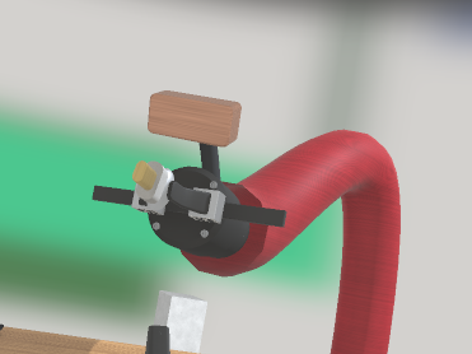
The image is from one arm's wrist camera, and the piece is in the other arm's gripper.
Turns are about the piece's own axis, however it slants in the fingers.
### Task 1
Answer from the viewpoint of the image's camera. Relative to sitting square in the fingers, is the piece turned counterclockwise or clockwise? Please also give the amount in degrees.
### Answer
Clockwise, 10 deg
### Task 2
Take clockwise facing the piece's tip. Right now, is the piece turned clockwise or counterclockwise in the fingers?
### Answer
Clockwise
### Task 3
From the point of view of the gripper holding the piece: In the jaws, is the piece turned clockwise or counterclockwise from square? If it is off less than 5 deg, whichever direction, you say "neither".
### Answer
Counterclockwise
